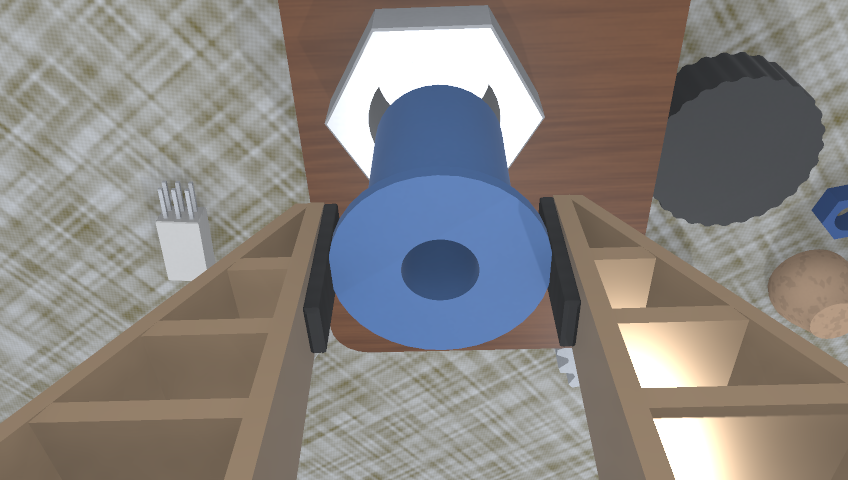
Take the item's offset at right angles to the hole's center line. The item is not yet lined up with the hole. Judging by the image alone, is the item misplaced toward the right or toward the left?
Toward the right
